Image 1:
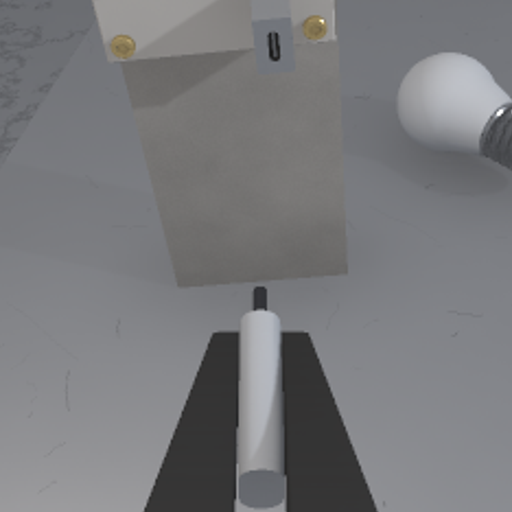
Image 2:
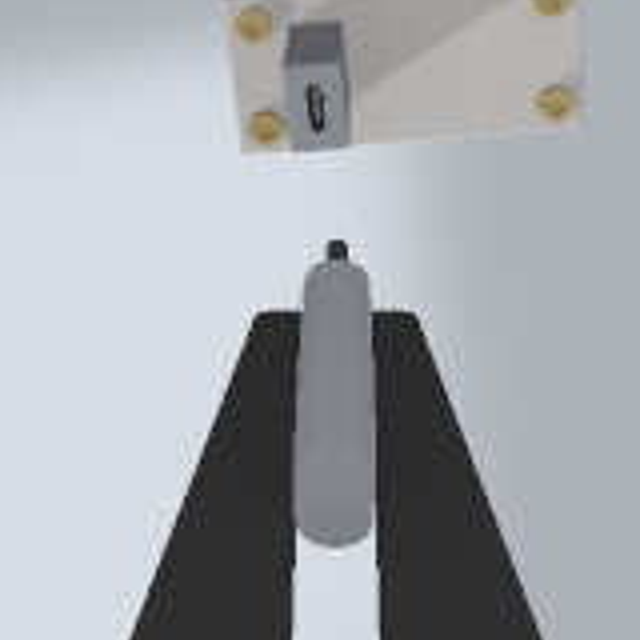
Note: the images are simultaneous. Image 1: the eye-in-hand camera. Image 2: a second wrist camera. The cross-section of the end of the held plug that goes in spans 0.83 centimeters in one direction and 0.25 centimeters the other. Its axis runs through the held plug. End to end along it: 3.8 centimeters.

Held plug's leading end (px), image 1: (260, 300)
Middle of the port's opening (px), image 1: (274, 46)
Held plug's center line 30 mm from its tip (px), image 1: (261, 444)
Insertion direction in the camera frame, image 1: [-0.02, -0.67, 0.74]
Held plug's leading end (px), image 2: (337, 270)
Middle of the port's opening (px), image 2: (316, 108)
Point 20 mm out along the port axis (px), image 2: (311, 157)
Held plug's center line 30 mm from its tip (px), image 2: (335, 439)
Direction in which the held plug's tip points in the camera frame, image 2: [0.01, -0.38, 0.93]
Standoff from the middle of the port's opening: 72.5 mm
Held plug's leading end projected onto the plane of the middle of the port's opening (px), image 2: (345, 53)
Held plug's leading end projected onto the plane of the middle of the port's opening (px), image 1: (254, 79)
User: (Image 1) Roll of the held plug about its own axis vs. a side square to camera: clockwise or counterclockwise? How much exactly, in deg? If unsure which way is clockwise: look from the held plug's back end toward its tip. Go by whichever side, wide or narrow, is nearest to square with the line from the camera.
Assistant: 0 degrees
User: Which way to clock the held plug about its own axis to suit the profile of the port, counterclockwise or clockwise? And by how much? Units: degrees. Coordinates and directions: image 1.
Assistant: Counterclockwise, 6 degrees
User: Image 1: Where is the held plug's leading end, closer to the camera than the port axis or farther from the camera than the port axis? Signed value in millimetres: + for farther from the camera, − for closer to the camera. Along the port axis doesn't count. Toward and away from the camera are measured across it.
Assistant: 9.4
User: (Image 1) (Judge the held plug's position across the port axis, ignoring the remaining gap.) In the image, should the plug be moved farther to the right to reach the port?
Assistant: Yes
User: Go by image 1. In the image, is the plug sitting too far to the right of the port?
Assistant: No
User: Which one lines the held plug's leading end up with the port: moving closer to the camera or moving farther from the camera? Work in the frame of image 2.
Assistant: Farther
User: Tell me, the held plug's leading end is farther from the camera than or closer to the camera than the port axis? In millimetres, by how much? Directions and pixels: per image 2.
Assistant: Closer, 9.9 mm
